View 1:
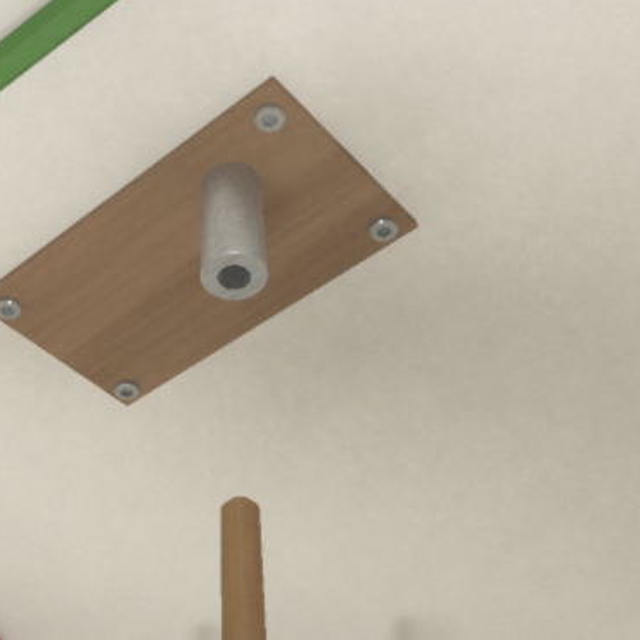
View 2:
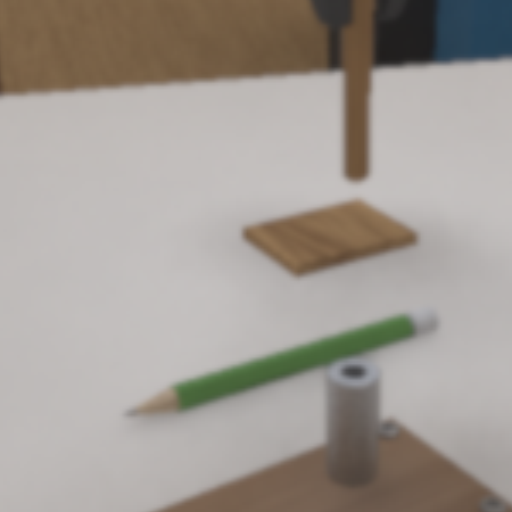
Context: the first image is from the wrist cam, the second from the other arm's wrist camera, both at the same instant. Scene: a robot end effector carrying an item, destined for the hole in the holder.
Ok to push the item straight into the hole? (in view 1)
Yes. It's lined up and straight, so push it straight in.
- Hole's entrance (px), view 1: x=234, y=277
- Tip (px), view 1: x=239, y=503
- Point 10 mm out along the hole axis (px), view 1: x=235, y=317
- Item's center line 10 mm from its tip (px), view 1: x=241, y=571
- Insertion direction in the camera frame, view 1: [-0.02, -0.59, 0.80]
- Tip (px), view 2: x=355, y=179
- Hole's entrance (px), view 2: x=353, y=371
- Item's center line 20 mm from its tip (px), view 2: x=357, y=85
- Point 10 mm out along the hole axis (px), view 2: x=354, y=332
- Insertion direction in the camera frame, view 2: [0.00, 0.88, 0.47]
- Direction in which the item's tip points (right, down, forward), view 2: [0.00, 0.88, 0.47]
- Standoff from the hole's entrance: 46 mm
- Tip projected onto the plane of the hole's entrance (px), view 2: x=352, y=371
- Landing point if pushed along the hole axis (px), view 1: x=233, y=277
